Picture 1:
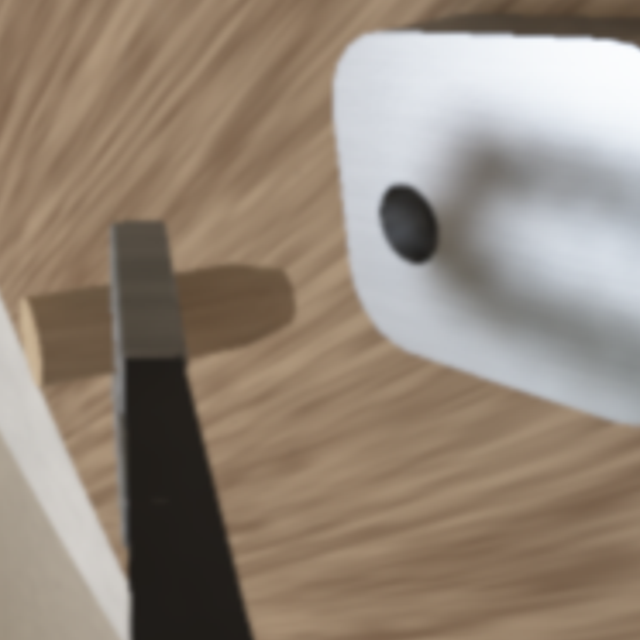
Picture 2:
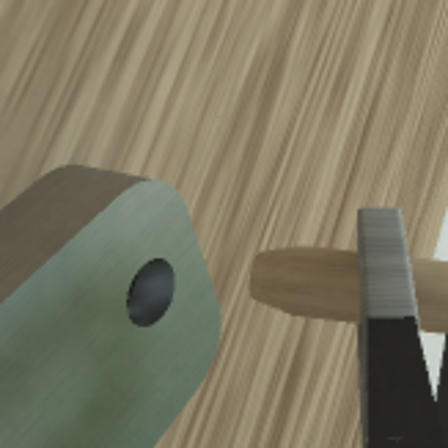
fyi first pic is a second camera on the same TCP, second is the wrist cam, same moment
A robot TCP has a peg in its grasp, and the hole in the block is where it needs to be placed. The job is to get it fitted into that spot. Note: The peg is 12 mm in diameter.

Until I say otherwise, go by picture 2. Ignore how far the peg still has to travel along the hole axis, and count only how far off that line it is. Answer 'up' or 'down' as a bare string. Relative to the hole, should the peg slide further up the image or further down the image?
down
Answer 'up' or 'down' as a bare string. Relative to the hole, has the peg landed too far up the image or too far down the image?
up
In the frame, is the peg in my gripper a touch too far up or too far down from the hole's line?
up
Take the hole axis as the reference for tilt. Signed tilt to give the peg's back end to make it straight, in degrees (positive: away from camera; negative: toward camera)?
-12°
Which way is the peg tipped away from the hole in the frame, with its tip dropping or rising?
dropping
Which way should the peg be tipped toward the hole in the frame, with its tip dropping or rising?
rising
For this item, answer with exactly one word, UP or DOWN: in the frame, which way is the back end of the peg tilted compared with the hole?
UP
